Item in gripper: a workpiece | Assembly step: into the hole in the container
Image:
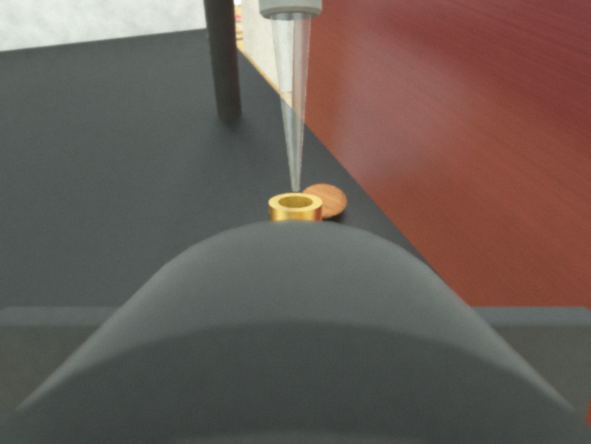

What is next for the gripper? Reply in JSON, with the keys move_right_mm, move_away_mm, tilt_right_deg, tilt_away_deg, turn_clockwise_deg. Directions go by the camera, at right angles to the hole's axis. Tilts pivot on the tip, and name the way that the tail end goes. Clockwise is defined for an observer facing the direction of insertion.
{"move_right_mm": -0.1, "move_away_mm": 0.0, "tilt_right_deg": 2, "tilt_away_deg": -2, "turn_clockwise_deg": 0}
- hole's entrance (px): [295, 201]
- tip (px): [295, 190]
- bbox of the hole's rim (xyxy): [277, 195, 313, 208]
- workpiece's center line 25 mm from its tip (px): [293, 113]
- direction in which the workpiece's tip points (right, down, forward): [0.03, 0.93, 0.37]
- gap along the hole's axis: 4.0 mm
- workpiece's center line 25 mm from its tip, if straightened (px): [295, 113]
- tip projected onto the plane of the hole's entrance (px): [295, 201]
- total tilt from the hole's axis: 2°
